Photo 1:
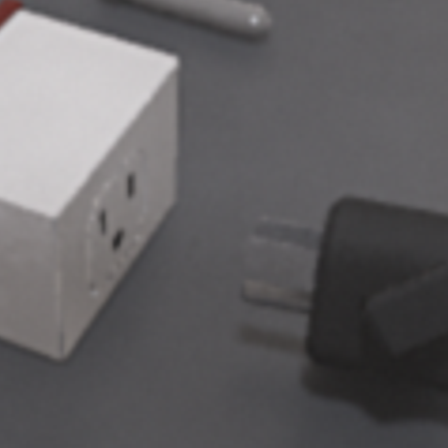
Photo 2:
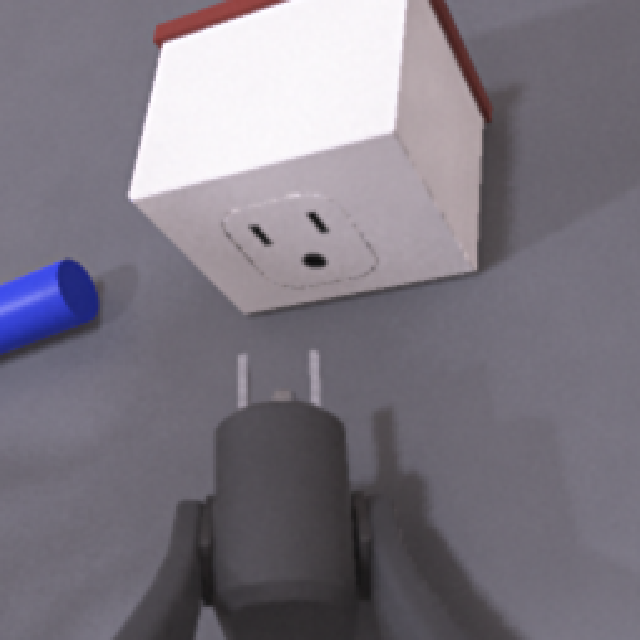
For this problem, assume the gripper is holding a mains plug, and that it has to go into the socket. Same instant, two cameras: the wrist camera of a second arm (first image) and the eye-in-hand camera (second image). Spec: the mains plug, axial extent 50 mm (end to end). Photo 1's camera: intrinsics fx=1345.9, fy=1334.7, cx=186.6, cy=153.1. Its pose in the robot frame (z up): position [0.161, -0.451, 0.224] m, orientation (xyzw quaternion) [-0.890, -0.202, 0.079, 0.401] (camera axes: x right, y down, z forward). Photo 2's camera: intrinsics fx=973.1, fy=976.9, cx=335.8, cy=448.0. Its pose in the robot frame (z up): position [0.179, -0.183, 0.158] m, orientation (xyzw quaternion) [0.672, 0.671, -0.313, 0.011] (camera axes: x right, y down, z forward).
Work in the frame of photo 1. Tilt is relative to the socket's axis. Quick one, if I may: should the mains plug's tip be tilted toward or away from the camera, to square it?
Away
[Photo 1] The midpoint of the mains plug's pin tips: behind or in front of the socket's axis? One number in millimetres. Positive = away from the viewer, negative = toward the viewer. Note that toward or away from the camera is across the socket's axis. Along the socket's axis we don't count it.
-0.5
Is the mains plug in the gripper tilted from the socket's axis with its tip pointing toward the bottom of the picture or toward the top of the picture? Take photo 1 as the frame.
down
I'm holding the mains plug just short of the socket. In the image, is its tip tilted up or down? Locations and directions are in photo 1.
Down
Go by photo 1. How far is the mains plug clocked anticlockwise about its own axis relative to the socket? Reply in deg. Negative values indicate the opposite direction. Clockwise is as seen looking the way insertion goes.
-24
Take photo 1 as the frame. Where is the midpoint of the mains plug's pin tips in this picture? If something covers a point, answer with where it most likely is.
(247, 263)
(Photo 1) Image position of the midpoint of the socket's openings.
(117, 221)
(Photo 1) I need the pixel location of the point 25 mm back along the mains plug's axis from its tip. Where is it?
(367, 287)
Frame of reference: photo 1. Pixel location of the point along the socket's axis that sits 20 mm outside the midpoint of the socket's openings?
(202, 250)
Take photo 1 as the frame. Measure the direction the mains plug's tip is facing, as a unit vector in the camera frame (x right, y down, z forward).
[-0.96, -0.18, 0.19]
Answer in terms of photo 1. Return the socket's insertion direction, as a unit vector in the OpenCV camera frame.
[-0.91, -0.30, 0.30]
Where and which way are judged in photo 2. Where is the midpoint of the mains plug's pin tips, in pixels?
(281, 376)
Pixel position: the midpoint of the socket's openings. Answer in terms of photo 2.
(301, 244)
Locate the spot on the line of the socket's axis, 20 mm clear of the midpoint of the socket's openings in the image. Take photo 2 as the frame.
(289, 331)
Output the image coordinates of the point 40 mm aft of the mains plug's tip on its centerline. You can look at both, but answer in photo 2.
(287, 578)
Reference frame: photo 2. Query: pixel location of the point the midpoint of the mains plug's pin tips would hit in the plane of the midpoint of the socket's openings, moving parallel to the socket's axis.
(299, 242)
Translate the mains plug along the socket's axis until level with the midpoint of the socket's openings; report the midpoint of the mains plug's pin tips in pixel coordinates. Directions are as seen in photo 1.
(117, 218)
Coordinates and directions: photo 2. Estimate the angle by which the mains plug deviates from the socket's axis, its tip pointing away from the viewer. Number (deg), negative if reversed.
+6
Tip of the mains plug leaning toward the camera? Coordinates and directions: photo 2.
No
